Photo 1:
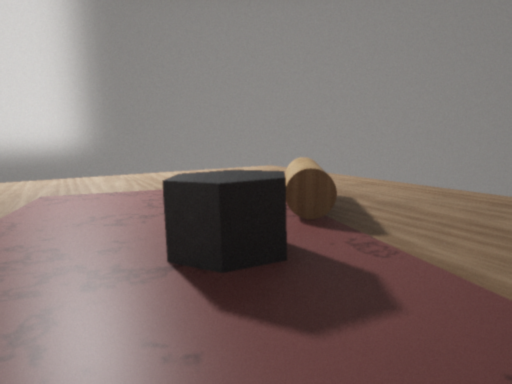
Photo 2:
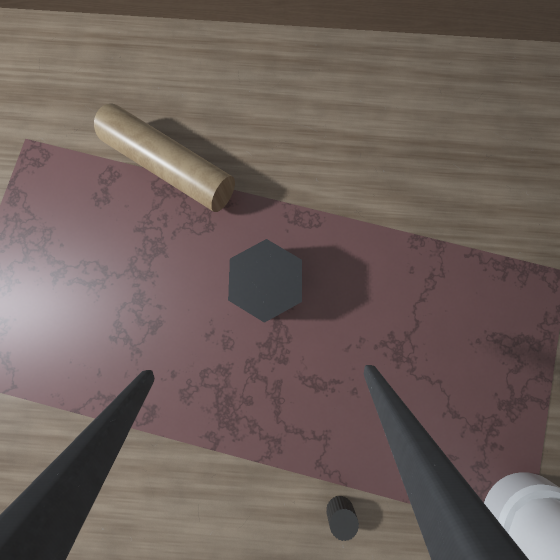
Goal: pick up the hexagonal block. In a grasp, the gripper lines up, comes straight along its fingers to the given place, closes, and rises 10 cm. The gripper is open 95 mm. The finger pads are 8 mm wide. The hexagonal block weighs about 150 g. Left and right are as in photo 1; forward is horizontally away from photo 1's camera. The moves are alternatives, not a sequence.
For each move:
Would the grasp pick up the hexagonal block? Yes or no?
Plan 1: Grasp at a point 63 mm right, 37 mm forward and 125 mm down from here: Yes
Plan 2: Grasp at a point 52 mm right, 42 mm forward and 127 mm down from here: Yes
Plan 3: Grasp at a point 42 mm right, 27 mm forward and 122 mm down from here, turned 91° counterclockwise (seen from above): Yes
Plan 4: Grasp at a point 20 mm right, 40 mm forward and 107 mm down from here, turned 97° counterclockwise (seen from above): No
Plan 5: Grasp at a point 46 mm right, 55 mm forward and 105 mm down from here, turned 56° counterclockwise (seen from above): No
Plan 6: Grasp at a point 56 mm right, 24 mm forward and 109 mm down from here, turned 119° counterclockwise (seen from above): Yes
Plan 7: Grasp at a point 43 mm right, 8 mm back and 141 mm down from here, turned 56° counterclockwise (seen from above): No
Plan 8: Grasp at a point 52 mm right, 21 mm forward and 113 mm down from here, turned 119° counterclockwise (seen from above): Yes
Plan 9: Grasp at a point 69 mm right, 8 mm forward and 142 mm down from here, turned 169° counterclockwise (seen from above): No
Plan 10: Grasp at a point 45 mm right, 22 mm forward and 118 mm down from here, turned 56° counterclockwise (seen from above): Yes
